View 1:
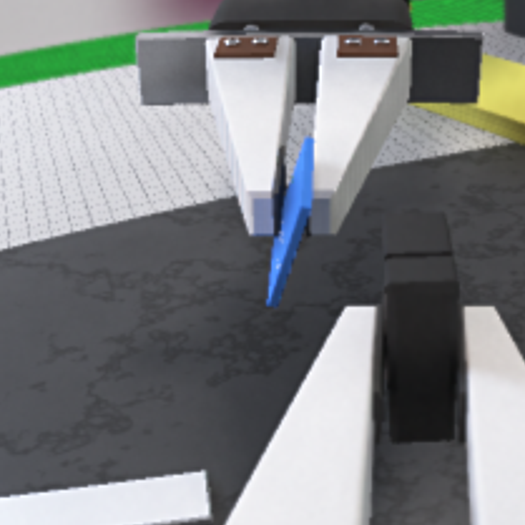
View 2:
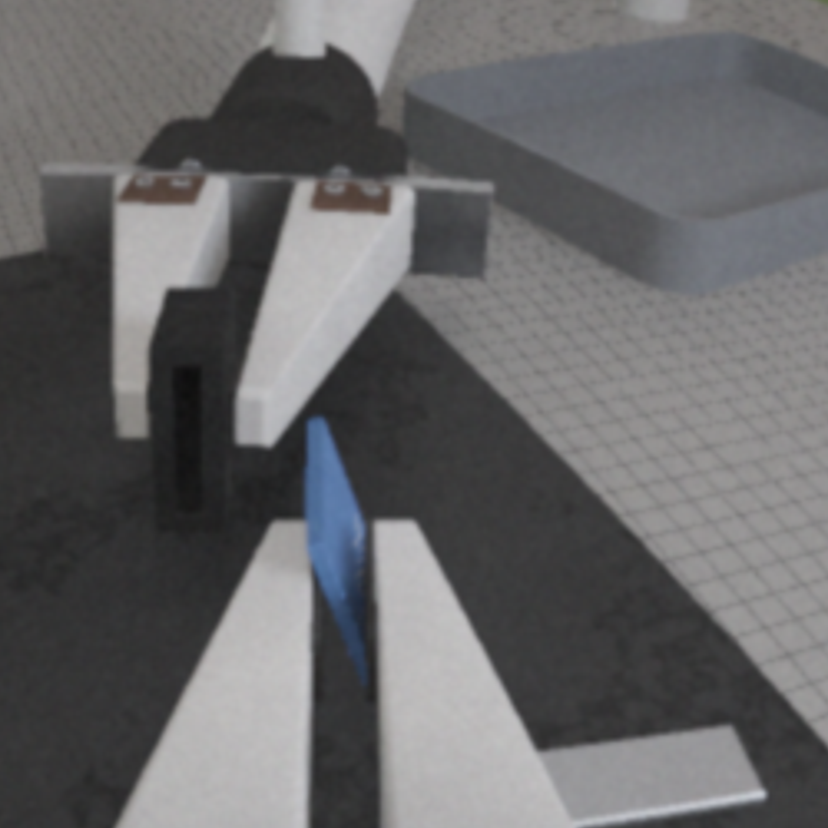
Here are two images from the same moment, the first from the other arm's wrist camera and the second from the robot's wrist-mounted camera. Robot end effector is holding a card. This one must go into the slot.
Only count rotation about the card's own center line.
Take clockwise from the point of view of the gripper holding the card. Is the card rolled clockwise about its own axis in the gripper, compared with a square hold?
No
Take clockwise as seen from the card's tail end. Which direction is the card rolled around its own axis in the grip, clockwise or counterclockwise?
Counterclockwise
